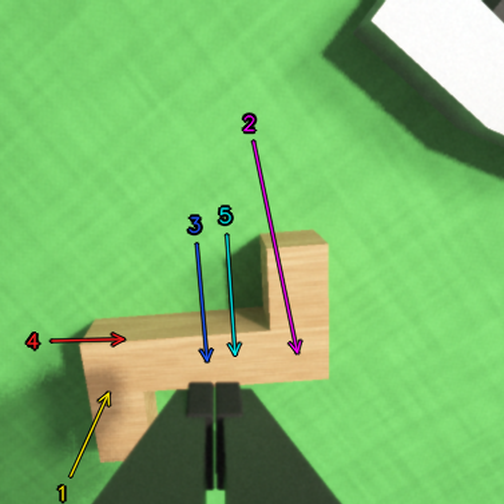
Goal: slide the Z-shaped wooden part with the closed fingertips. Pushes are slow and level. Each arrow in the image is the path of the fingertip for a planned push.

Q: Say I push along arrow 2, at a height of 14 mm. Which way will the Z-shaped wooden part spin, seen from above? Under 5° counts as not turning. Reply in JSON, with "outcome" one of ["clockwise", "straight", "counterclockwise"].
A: {"outcome": "clockwise"}

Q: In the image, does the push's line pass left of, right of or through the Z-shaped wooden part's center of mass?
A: Right of it

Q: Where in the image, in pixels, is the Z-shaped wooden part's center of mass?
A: (205, 347)

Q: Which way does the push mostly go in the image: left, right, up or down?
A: down

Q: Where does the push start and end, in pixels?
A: From (253, 141) to (297, 352)
